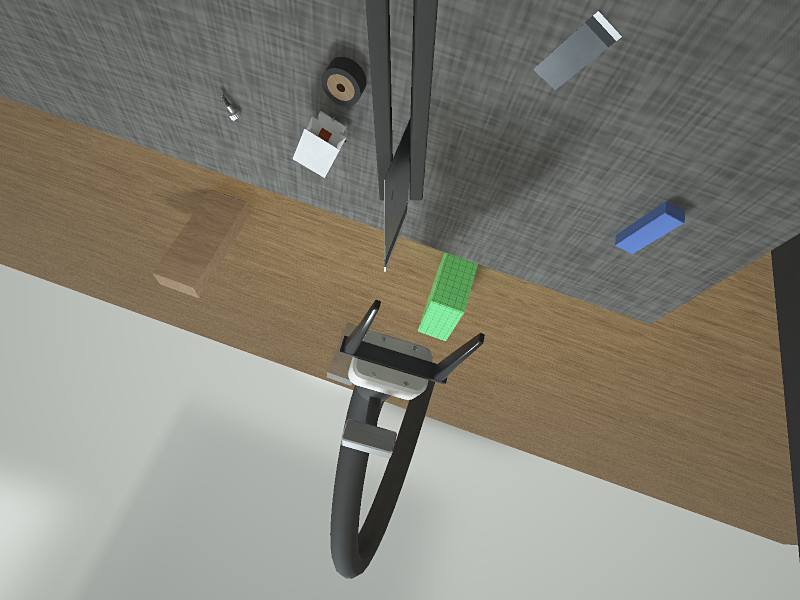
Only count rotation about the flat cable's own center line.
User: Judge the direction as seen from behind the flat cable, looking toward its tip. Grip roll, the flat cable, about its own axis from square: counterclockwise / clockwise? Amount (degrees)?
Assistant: clockwise, 18.8 deg
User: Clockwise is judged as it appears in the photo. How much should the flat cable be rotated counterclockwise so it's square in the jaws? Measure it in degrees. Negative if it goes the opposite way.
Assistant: 18.8
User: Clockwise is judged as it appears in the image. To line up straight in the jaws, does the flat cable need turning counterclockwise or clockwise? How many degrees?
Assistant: counterclockwise, 18.8 deg
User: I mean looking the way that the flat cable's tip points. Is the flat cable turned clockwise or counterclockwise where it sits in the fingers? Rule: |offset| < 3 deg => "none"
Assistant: clockwise
